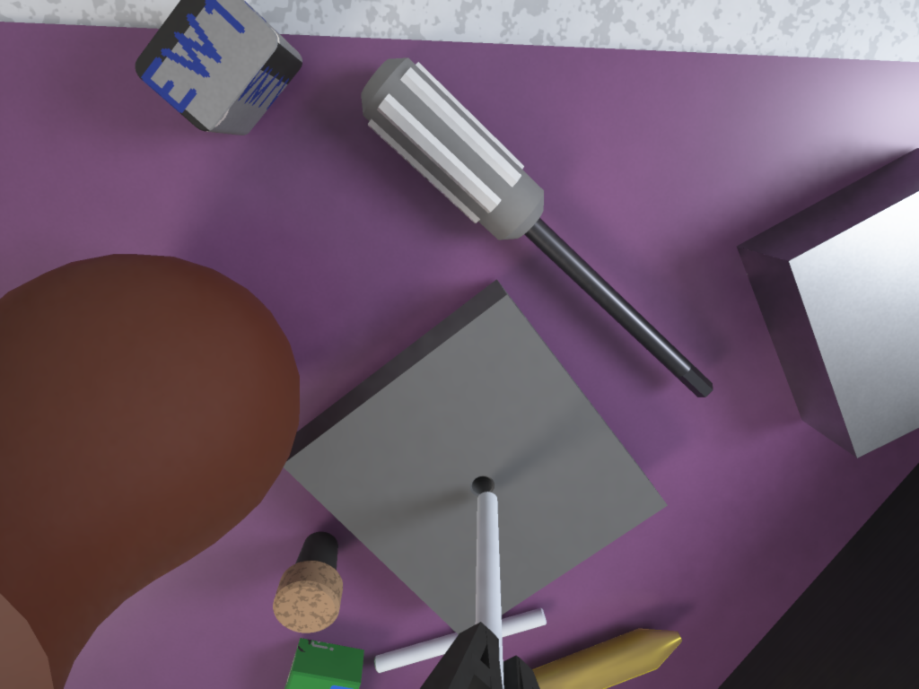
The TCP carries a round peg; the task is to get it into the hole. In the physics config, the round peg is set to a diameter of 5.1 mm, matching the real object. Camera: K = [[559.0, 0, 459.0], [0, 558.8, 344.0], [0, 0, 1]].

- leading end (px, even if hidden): (487, 498)
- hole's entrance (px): (482, 486)
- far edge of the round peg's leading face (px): (488, 505)
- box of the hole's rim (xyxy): [471, 477, 492, 495]
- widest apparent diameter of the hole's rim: 21 px
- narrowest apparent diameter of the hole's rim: 18 px
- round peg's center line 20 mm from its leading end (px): (487, 556)
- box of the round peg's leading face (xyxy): [479, 492, 495, 505]
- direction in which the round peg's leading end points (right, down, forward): [0.04, -0.40, 0.92]
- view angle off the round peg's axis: 39 deg
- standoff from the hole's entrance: 4 mm
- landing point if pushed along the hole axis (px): (485, 489)
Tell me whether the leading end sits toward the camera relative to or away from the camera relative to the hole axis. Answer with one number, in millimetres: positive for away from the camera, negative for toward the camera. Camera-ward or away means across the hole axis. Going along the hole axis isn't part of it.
+1
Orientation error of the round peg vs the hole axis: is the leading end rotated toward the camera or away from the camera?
toward
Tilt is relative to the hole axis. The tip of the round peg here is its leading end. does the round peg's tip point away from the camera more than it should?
no
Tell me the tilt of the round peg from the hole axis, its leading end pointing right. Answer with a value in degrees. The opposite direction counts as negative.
+7
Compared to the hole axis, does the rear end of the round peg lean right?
no
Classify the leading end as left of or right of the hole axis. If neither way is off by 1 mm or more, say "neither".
neither
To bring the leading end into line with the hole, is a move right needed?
no
